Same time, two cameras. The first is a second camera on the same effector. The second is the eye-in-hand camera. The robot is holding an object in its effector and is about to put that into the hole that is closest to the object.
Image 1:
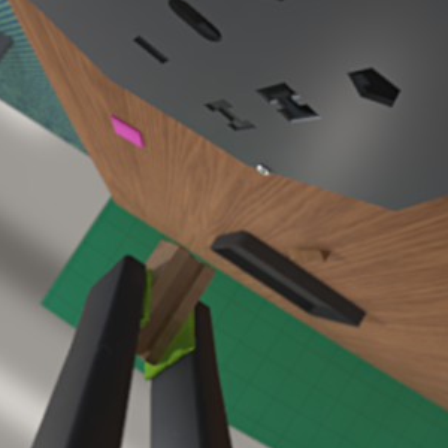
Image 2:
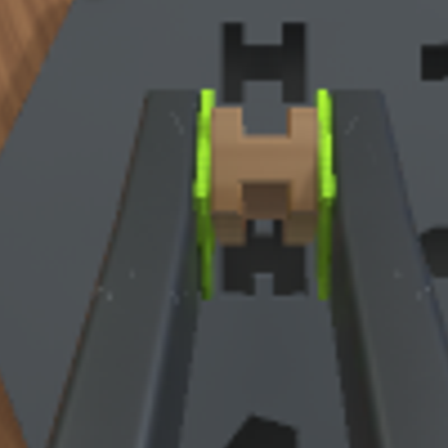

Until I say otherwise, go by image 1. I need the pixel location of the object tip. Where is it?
(188,254)
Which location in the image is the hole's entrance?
(287,103)
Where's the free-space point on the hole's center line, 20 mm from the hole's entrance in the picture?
(256,154)
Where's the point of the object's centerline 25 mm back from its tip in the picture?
(141,328)
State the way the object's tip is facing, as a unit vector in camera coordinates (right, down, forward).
[0.54, -0.83, 0.15]
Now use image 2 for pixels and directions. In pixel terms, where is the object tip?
(265,200)
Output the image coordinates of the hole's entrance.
(263,253)
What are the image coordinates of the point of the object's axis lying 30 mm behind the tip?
(264,162)
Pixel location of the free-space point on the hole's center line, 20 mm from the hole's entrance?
(262,240)
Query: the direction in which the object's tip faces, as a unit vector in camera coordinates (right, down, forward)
[0.00, 0.38, 0.93]
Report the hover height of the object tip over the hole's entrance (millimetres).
55.5 mm
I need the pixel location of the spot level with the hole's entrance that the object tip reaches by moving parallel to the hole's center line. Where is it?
(266,245)
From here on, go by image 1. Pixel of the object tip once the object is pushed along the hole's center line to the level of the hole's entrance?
(283,103)
